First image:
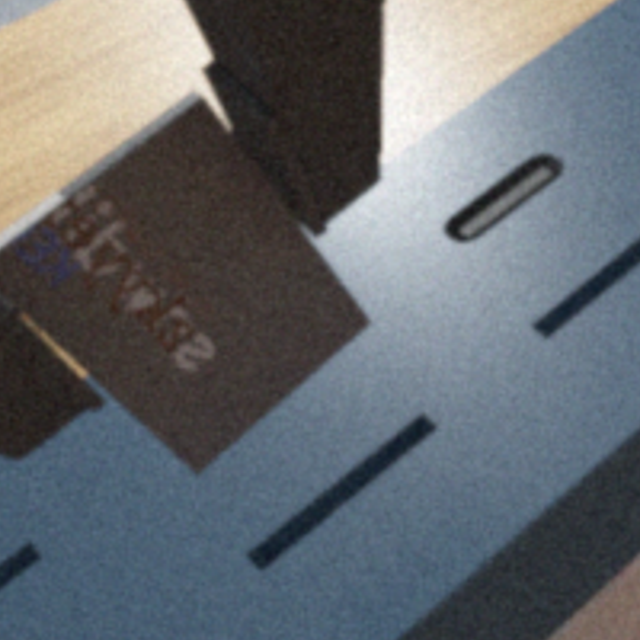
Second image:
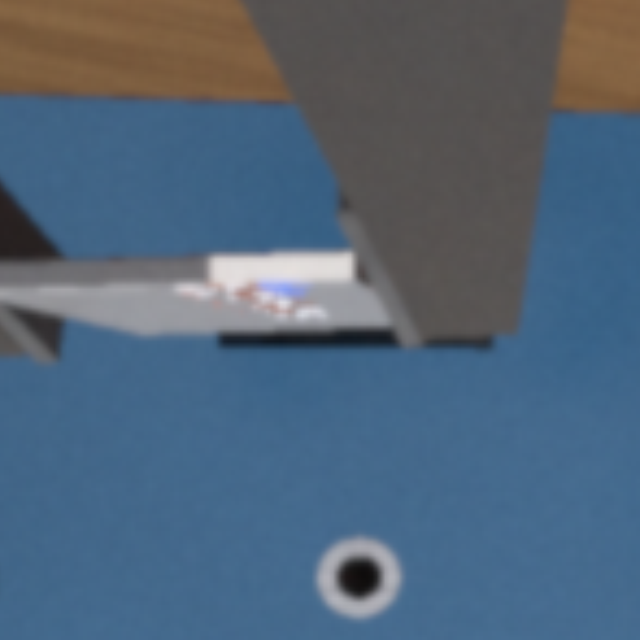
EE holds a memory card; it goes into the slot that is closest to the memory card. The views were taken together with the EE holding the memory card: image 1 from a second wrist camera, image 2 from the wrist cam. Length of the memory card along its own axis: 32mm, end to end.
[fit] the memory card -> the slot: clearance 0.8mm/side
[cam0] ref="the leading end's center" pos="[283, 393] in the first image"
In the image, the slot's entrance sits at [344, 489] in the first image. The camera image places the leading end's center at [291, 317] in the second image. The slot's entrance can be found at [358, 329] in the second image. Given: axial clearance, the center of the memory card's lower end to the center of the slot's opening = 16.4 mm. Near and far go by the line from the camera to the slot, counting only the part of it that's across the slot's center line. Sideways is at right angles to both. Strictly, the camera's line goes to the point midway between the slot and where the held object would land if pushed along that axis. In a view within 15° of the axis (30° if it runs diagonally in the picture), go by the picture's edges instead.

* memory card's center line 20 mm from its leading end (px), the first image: [170, 268]
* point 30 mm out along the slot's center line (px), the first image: [205, 320]
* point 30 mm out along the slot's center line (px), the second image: [258, 292]
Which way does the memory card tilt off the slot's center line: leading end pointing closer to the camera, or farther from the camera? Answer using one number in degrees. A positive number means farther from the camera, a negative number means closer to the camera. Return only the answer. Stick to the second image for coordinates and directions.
+2
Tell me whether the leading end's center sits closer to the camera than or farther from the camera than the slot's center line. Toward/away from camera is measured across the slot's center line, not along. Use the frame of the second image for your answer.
farther
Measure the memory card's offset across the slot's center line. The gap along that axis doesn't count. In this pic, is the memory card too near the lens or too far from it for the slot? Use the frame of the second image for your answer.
Too far
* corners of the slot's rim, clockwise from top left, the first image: [245, 554], [422, 412], [439, 427], [260, 572]
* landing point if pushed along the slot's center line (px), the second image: [342, 334]
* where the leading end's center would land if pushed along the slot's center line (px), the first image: [352, 479]
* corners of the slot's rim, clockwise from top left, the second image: [218, 308], [494, 311], [494, 349], [218, 347]
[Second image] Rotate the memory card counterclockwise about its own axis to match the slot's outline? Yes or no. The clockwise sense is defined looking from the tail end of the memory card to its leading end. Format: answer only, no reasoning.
no
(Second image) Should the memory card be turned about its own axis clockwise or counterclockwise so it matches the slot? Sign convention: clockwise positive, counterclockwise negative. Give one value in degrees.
+3
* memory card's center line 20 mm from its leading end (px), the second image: [221, 291]
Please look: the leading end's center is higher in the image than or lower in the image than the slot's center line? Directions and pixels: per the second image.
lower
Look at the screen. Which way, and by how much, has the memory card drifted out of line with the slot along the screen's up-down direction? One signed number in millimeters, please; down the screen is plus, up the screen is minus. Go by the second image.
+1.0 mm
